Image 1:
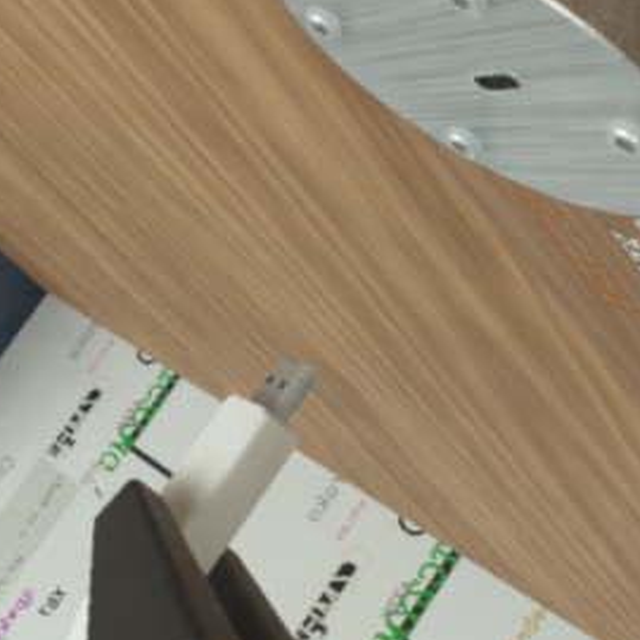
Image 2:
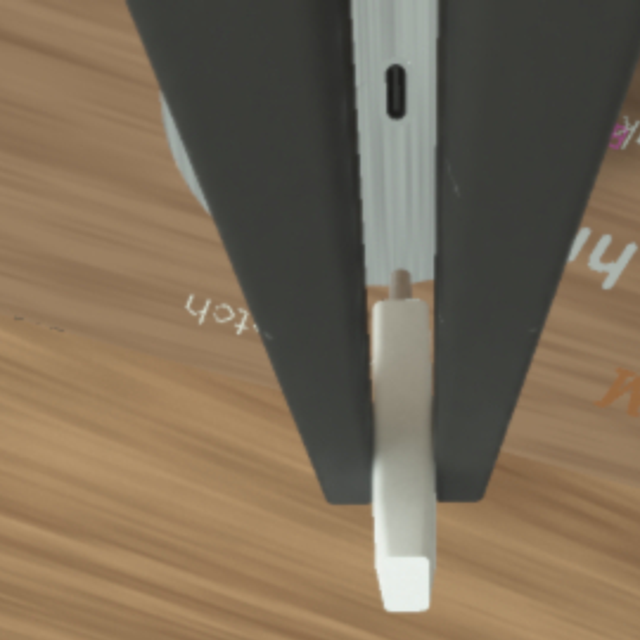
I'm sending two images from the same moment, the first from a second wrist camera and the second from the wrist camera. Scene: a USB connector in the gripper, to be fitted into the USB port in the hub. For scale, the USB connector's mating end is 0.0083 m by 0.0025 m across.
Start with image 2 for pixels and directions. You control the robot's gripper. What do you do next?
It's lined up and straight, so push it straight in.
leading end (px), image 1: (300, 365)
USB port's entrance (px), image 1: (497, 82)
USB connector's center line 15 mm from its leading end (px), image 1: (226, 471)
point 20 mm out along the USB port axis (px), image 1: (404, 214)
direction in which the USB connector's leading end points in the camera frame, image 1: [0.60, -0.79, 0.14]
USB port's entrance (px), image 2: (396, 92)
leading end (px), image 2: (400, 296)
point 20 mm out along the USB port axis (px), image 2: (398, 182)
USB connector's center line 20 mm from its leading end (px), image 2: (403, 417)
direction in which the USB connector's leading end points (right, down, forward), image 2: [0.00, -0.77, 0.64]
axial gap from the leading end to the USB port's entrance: 42.0 mm
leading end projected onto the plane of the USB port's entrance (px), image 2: (396, 92)
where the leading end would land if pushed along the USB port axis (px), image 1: (497, 82)
